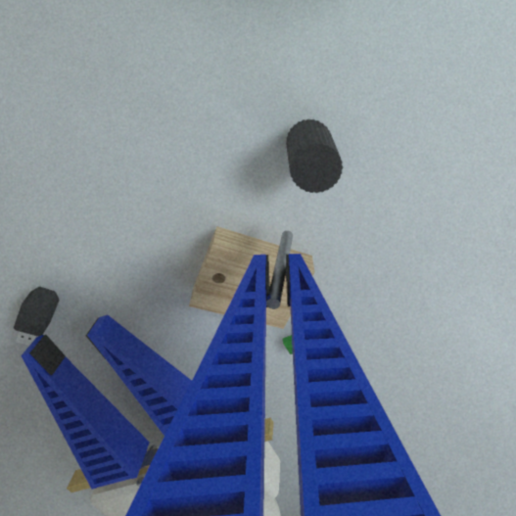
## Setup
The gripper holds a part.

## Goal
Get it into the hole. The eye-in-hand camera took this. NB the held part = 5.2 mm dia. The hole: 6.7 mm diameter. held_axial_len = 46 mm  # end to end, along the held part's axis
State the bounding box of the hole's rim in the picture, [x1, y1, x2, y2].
[212, 273, 225, 283]
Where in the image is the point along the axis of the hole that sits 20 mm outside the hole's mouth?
[214, 305]
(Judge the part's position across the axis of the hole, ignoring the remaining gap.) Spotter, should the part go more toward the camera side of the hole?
No
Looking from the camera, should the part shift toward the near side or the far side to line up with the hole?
Far side
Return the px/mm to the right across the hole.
2.0
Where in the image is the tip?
[287, 235]
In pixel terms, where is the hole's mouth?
[219, 278]
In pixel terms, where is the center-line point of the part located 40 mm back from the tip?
[275, 293]
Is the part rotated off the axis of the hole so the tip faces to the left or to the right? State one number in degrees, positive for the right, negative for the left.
9
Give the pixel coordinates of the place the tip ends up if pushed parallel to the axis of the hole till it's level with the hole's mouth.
[286, 226]
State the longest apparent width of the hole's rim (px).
14 px
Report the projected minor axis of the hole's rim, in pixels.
10 px
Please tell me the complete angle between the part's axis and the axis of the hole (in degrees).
9°
